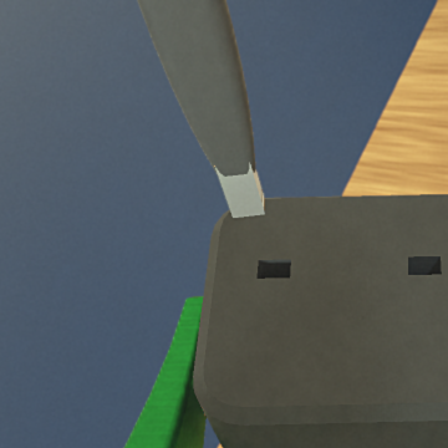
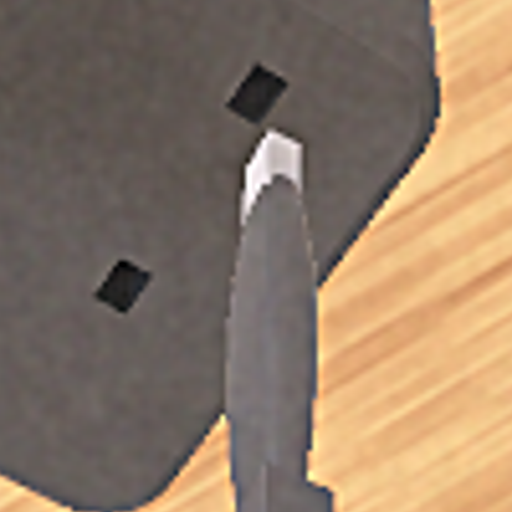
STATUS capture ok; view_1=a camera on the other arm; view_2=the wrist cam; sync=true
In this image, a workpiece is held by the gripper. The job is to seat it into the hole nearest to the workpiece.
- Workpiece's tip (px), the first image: [248, 208]
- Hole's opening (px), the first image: [274, 268]
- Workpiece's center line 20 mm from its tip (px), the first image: [200, 56]
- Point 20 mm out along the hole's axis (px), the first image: [242, 145]
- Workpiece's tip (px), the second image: [272, 157]
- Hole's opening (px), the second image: [257, 95]
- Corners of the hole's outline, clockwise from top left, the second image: [256, 62], [289, 82], [258, 127], [225, 107]
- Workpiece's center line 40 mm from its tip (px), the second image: [271, 496]
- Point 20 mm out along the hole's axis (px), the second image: [255, 242]
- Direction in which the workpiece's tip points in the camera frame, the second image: [0.00, -0.64, 0.77]
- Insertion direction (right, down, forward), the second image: [0.00, -0.67, 0.75]
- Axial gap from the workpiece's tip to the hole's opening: 10.3 mm
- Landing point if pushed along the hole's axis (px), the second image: [272, 85]
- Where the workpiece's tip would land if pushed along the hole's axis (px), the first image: [264, 266]

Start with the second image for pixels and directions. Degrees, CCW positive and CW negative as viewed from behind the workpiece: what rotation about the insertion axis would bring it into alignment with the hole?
-6°

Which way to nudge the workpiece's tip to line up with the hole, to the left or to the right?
Left

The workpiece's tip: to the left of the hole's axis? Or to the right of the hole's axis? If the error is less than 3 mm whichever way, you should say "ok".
ok

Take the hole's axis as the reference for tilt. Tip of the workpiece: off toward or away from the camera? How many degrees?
Away, 2°

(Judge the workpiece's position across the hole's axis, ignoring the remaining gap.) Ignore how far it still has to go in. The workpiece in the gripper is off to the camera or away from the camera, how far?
To the camera, 0.8 mm.
